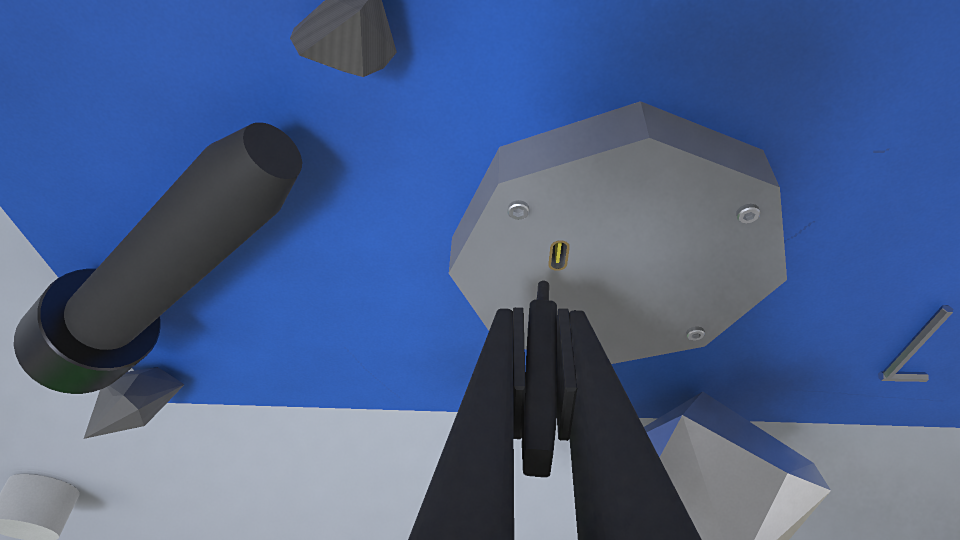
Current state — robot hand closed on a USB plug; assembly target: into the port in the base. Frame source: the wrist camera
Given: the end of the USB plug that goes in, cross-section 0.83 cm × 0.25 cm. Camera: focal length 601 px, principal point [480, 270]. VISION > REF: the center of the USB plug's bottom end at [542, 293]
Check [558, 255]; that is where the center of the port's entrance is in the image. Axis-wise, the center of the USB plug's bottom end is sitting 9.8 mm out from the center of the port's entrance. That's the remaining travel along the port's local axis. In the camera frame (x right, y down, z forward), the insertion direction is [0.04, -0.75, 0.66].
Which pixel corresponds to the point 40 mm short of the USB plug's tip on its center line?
[538, 453]
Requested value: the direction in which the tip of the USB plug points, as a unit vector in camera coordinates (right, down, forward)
[0.10, -0.66, 0.74]
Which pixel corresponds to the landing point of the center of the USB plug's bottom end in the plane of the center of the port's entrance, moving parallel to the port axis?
[541, 261]
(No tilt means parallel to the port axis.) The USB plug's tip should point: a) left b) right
a
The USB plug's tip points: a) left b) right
b
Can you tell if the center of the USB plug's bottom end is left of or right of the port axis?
left
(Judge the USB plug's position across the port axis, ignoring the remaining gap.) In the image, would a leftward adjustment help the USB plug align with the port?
No
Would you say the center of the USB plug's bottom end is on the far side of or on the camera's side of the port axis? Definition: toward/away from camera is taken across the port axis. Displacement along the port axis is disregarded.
far side
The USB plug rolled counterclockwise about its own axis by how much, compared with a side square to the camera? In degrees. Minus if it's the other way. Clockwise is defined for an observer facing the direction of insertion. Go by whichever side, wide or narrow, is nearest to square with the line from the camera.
-3
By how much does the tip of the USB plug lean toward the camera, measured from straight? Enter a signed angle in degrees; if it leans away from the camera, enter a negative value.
-7°
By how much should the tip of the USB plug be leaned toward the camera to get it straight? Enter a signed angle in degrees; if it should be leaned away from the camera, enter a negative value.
7°
